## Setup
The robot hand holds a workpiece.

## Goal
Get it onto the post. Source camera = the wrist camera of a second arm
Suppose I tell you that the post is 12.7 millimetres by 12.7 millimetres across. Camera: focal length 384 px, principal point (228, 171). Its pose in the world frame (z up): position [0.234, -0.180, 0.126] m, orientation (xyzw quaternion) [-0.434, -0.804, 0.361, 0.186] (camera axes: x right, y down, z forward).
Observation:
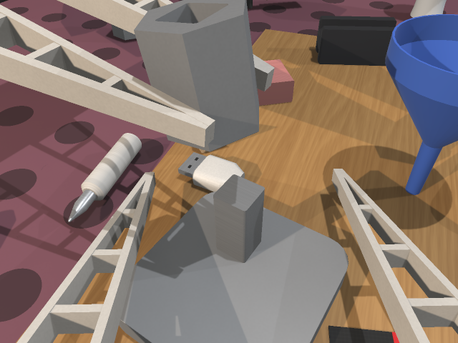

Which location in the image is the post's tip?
(239, 191)
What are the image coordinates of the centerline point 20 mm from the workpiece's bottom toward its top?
(201, 54)
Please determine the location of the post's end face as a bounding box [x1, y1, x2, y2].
[212, 173, 265, 211]
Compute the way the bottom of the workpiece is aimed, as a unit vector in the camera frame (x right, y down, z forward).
[0.16, 0.77, 0.62]
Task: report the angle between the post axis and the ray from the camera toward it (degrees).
45
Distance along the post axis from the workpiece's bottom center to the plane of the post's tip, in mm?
27 mm
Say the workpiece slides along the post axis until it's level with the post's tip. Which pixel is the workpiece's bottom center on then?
(218, 189)
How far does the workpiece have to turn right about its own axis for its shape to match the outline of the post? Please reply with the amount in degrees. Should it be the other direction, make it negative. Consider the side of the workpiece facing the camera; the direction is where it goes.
0
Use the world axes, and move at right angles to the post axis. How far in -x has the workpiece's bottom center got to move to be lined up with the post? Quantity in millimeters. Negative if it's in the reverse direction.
3
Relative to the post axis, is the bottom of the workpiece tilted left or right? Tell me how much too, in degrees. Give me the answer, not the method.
8 deg right
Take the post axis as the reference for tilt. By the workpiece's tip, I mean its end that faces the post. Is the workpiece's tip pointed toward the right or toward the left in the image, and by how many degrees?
Toward the right, 8°
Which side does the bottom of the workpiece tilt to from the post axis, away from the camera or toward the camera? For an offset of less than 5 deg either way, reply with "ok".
ok
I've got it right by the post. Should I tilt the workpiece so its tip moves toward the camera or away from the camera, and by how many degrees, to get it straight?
Tip away from the camera, 3°
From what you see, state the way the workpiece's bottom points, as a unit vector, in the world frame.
[-0.03, 0.15, -0.99]
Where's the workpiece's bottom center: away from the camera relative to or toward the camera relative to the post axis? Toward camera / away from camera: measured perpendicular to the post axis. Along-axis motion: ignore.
Away
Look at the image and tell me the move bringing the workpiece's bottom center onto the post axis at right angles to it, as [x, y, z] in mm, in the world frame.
[-2.7, 6.4, 0.0]
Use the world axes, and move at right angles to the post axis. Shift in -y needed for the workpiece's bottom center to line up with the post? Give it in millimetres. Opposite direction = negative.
-6
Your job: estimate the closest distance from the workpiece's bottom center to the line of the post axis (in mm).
7
